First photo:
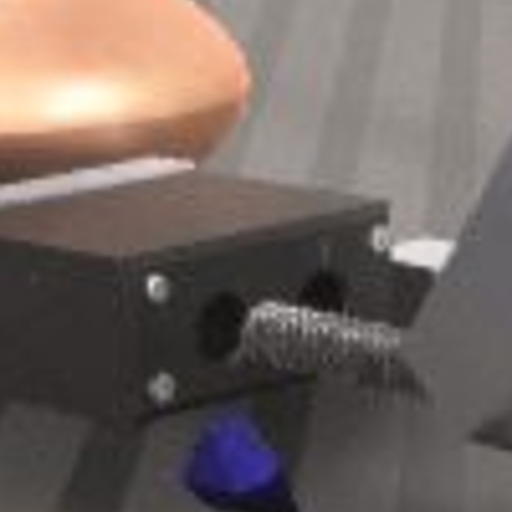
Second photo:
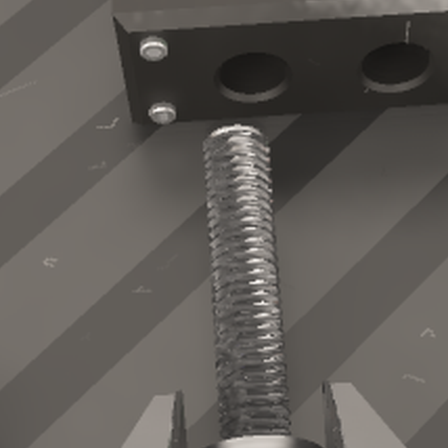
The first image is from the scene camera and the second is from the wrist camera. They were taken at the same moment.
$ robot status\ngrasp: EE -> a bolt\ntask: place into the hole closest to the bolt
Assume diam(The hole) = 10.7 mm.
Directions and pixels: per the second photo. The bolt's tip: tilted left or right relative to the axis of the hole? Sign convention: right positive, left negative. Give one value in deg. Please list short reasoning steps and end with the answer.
Tip at (235,142)
30 mm back along its center line: (248,321)
If it were straight, that would be at (248,319)
The difference has a component of 0.9 px left
At about 7.06 px/mm, that's 0.9 / 7.06 = 0.1 mm
Its tail end leans asin(0.1 / 30) = 0° that way
Answer: 0

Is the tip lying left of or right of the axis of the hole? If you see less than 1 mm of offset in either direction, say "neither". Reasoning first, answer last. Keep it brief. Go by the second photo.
Tip at (235,142), hole at (253,77)
Gap along the axis ≈ 13.2 mm
Pushed straight in, it lands at (230,71)
Its miss has a component of 22.1 px left
Scale that way ≈ 6.42 px/mm
Offset = 22.1 / 6.42 = 3.4 mm
Answer: left

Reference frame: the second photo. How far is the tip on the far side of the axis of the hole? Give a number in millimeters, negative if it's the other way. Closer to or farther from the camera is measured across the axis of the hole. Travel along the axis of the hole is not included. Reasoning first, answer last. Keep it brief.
The second photo: tip at (235,142), hole at (253,77)
The first photo: tip at (264,333), hole at (224,330)
Let g be the gap along the axis, d the offset away from the second photo's camera, and s the offset to the right in the second photo
s ≈ -3.4 mm
In the second photo it looks 9.2 mm out along the axis: 0.8 g + 0.61 d + 0.01 s = 9.2
In the first photo it looks -0.8 mm across the axis (down is positive): 0.95 d - 0.32 s = -0.8
Solving: g = 13.1 mm, d = -2.0 mm
Answer: -2.0
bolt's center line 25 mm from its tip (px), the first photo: (375,356)
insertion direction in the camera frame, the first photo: [-0.70, -0.24, 0.68]
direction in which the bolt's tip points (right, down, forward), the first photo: [-0.70, -0.25, 0.67]
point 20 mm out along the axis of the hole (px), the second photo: (262,186)
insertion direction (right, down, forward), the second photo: [-0.08, -0.90, 0.42]
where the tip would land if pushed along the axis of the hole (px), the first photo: (207,322)
